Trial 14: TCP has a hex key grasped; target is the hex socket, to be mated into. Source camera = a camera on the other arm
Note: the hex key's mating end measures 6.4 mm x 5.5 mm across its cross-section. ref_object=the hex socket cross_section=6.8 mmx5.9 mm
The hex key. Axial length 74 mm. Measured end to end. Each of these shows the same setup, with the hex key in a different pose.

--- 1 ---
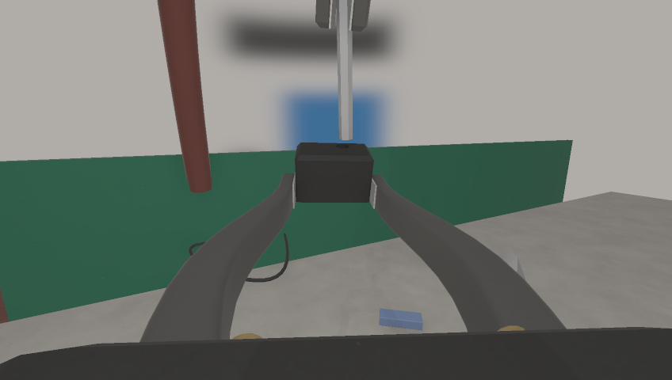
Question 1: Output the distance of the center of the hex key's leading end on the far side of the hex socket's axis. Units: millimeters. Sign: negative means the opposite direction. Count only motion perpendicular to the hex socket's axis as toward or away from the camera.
0
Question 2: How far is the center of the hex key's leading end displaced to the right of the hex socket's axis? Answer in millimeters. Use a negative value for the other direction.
1
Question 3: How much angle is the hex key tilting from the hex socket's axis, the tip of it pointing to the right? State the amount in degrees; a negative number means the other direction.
4.3
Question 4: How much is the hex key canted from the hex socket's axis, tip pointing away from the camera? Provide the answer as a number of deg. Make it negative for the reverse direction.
-6.2
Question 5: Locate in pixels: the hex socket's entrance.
(342, 146)
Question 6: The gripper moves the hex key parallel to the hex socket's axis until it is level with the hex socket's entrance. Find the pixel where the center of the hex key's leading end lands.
(345, 146)
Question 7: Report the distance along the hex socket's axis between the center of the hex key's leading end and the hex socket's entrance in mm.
3 mm

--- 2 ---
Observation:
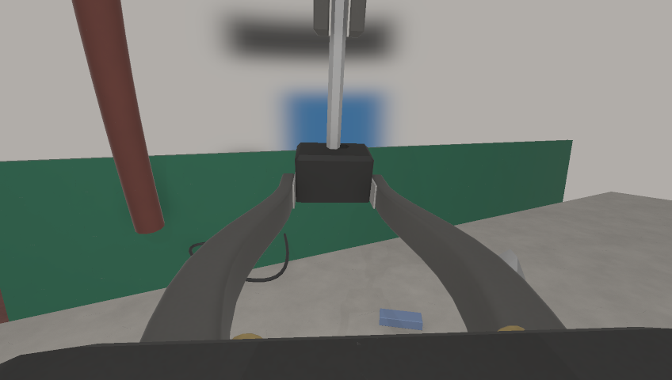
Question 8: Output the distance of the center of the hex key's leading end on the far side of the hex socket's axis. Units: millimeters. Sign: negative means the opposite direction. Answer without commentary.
-3
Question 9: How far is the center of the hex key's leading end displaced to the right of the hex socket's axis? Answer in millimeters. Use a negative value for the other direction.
-4
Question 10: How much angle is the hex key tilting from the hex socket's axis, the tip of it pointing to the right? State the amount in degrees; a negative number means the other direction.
0.0
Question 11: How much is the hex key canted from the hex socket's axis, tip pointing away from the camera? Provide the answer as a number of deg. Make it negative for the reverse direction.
0.0
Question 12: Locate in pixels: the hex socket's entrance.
(342, 146)
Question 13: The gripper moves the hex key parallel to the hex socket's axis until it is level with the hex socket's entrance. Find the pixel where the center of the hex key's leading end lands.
(333, 147)
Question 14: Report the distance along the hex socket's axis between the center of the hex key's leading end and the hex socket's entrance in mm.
0 mm

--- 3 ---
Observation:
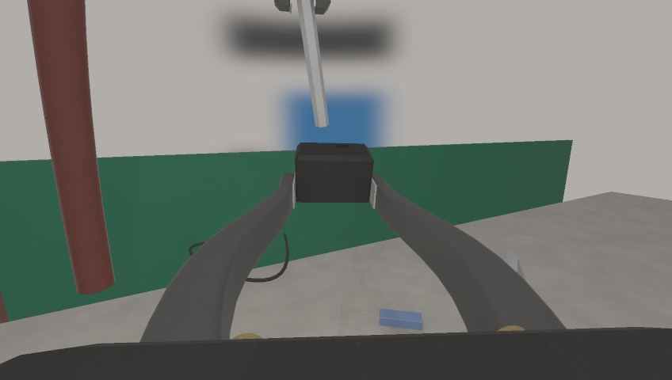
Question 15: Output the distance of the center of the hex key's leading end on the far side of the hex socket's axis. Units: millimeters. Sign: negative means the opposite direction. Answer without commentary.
0
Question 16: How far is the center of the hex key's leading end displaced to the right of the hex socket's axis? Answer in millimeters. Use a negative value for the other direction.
-10
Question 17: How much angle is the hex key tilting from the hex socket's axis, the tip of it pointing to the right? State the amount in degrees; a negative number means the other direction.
9.1
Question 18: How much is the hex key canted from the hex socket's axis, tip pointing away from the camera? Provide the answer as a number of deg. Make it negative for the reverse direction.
-0.5
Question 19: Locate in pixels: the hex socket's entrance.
(342, 146)
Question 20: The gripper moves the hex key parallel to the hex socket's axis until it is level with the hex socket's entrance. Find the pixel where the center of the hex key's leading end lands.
(322, 145)
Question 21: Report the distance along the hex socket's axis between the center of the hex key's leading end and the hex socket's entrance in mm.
9 mm

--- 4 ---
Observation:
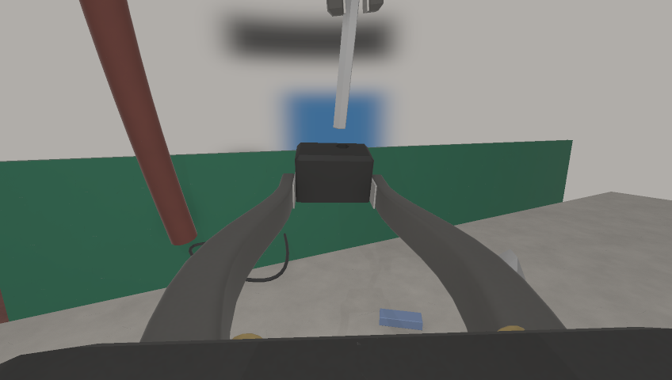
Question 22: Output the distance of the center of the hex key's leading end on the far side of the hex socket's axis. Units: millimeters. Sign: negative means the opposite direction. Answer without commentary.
1
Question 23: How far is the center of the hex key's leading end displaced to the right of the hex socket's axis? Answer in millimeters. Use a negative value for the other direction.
-2
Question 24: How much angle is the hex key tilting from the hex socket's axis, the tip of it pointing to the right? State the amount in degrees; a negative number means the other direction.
-2.7
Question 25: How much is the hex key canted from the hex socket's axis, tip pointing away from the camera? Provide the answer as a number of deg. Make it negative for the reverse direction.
-1.7
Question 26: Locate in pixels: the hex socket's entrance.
(342, 146)
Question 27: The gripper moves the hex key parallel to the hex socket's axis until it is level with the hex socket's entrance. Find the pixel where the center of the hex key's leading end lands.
(338, 145)
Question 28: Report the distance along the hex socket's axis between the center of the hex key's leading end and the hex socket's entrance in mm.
8 mm
